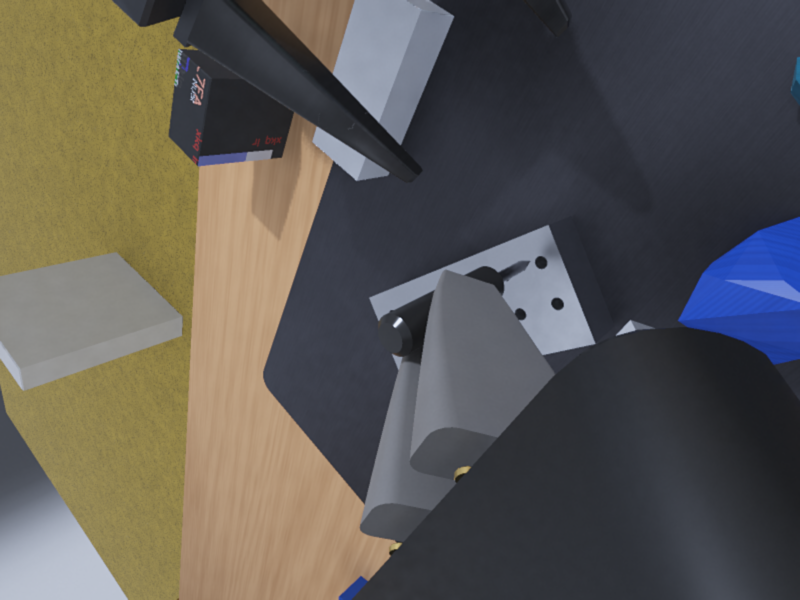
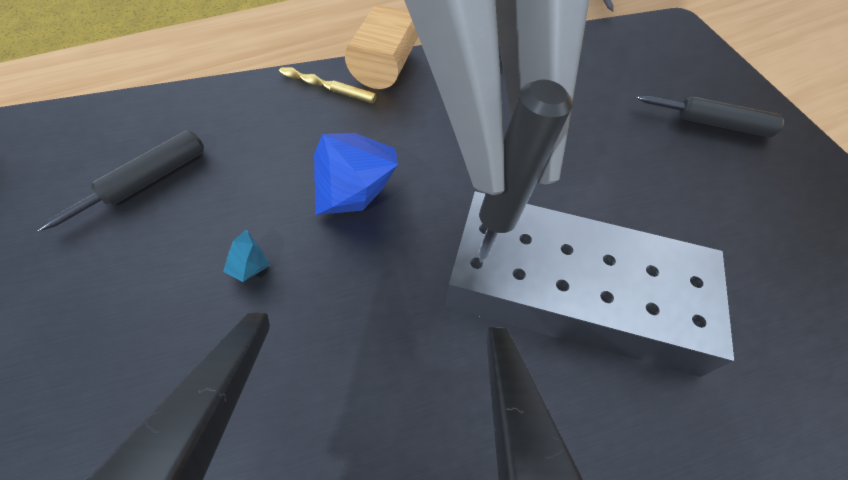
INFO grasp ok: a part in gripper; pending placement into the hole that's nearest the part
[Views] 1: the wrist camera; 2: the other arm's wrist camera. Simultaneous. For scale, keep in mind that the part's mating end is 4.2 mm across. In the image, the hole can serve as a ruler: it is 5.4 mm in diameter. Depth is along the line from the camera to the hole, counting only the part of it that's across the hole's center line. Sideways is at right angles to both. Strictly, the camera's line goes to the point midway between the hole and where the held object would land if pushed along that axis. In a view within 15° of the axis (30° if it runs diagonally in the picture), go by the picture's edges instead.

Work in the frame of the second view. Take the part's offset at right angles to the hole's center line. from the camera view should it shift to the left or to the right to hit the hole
to the left
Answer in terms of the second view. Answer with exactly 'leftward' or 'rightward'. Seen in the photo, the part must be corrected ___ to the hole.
leftward
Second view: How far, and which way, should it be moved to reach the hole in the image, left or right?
1.3 mm left
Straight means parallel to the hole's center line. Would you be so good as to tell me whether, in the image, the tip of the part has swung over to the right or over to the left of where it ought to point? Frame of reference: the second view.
It has swung 3° over to the left.
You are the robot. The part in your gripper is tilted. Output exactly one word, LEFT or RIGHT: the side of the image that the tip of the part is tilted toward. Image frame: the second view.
LEFT
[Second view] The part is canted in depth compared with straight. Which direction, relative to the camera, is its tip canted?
Toward the camera
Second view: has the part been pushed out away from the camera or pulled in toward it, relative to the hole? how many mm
pulled in toward the camera, 2.3 mm
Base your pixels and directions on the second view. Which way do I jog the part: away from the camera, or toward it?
away
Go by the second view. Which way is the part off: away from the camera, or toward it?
toward
